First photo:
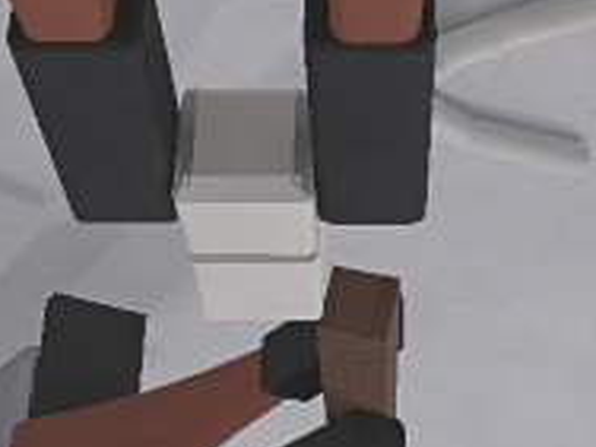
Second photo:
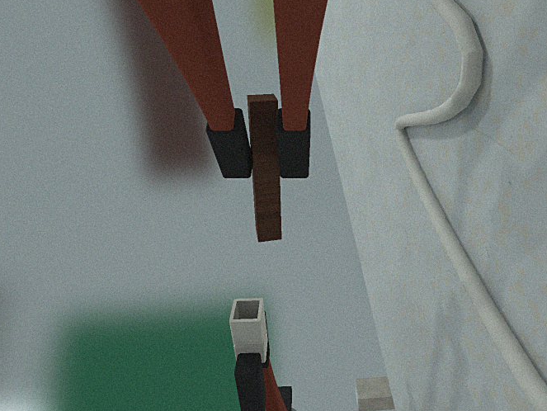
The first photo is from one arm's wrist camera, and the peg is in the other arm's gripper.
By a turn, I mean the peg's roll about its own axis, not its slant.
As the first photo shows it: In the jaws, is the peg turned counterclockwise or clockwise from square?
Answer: clockwise
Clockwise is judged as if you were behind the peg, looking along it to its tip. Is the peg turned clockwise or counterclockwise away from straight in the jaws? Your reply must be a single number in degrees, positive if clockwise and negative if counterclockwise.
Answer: -12
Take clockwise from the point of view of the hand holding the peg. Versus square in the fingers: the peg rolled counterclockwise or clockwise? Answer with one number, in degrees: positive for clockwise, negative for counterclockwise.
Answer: -12
